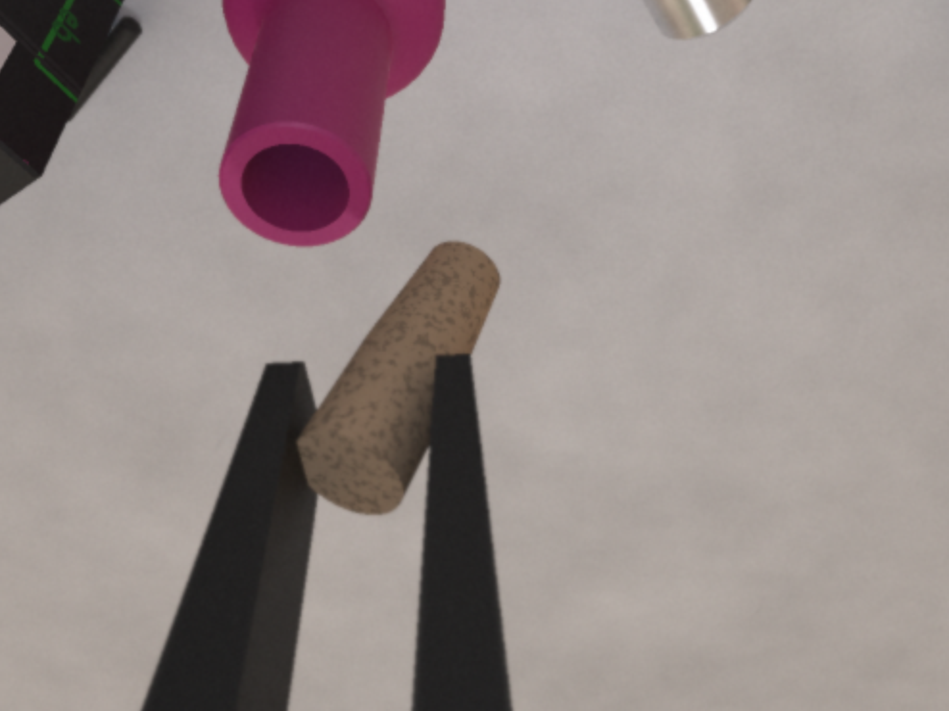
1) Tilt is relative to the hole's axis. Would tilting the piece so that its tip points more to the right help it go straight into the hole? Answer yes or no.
no
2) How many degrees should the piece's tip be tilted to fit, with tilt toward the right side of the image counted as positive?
-19°
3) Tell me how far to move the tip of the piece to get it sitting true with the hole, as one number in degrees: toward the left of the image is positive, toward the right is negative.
19°
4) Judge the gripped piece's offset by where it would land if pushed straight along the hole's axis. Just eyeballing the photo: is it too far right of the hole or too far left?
It's too far right.
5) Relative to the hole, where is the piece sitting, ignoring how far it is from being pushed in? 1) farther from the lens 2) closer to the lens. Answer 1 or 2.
1
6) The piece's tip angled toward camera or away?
toward
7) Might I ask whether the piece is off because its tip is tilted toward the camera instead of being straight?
Yes
